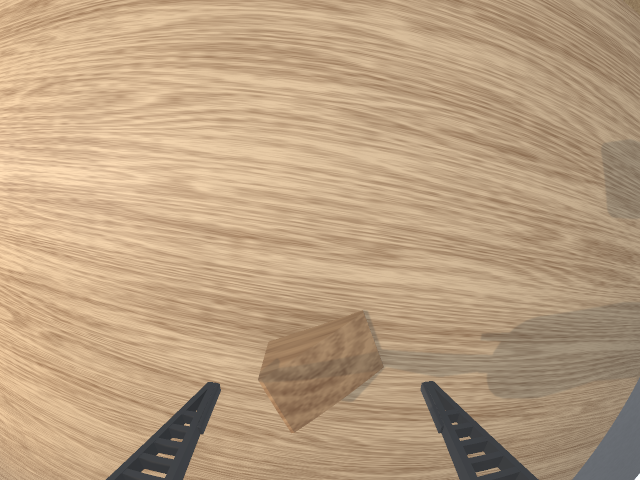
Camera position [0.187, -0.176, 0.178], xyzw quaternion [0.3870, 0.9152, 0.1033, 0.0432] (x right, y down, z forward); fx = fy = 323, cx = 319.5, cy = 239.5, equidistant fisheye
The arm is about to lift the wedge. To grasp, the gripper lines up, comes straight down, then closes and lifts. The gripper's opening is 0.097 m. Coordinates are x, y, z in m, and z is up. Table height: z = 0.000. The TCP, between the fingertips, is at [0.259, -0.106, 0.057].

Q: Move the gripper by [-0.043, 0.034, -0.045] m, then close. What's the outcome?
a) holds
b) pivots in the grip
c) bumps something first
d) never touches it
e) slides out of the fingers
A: c

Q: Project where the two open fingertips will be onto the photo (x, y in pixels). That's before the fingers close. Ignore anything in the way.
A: [330, 331] and [482, 323]

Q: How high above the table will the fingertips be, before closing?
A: 0.012 m

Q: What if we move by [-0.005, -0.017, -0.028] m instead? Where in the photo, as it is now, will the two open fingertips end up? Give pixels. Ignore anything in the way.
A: [215, 330] and [395, 331]

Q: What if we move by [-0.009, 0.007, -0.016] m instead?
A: [249, 367] and [433, 363]

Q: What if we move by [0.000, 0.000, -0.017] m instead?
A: [228, 367] and [412, 366]

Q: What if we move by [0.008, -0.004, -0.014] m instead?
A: [213, 374] and [398, 375]
